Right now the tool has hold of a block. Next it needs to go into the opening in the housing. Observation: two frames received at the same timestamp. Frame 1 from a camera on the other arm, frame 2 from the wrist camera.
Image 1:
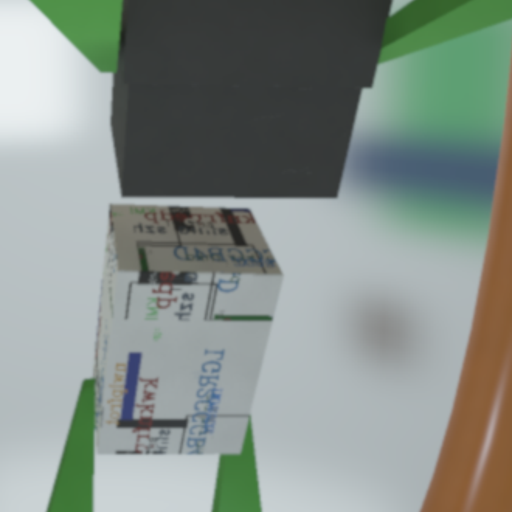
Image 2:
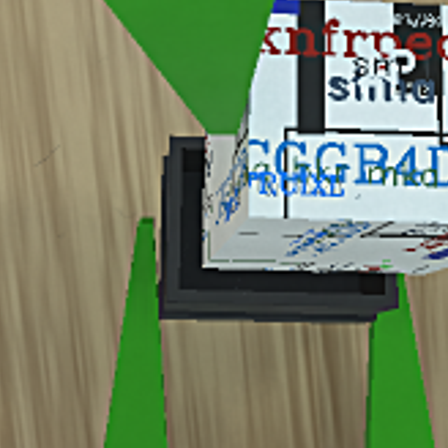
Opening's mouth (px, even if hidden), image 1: (212, 158)
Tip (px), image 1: (190, 236)
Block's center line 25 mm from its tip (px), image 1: (180, 299)
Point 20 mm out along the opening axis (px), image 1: (204, 215)
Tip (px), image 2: (313, 195)
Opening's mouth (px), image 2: (282, 220)
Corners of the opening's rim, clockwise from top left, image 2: (182, 148), (383, 153), (385, 294), (179, 289)
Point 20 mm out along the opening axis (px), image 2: (293, 208)
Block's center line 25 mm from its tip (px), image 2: (338, 174)
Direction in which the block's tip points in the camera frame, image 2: [-0.06, 0.19, 0.98]
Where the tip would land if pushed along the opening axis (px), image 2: (295, 215)
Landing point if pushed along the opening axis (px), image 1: (200, 155)
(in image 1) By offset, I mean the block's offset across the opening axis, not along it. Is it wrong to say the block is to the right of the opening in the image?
Yes
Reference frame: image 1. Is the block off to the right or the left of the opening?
It's off to the left.
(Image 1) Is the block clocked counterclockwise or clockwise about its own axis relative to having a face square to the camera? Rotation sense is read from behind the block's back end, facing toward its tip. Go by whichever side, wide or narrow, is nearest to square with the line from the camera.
Clockwise
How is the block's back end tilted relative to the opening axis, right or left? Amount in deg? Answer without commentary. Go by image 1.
2.0° left
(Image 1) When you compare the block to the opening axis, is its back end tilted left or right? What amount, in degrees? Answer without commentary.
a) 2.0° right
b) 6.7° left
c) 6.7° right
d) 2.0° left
d
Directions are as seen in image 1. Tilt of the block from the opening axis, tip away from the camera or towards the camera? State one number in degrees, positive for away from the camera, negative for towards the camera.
+0.6
